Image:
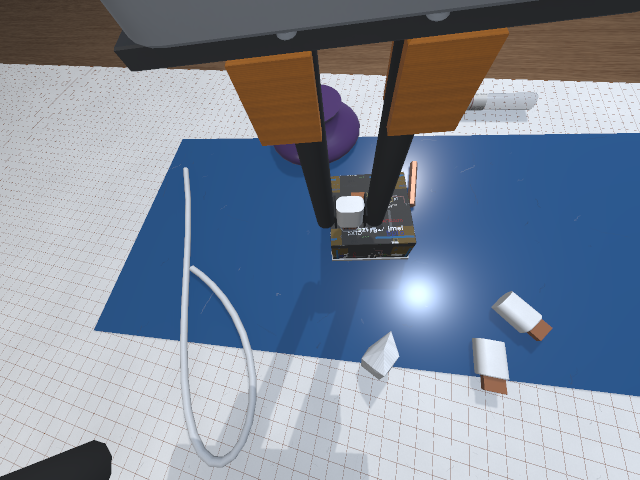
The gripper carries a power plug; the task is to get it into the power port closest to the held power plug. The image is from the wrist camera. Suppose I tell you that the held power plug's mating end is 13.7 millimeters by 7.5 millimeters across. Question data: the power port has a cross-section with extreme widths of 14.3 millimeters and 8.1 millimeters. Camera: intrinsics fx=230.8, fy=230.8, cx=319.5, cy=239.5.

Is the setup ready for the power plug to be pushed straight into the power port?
Yes. It's lined up and straight, so push it straight in.
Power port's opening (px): [349, 226]
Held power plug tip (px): [349, 225]
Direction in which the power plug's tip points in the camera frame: [0.11, 0.39, 0.91]
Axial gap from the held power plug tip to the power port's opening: 1.7 mm
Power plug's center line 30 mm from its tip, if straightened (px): [349, 205]
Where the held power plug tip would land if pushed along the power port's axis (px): [349, 226]
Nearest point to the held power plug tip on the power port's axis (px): [349, 225]
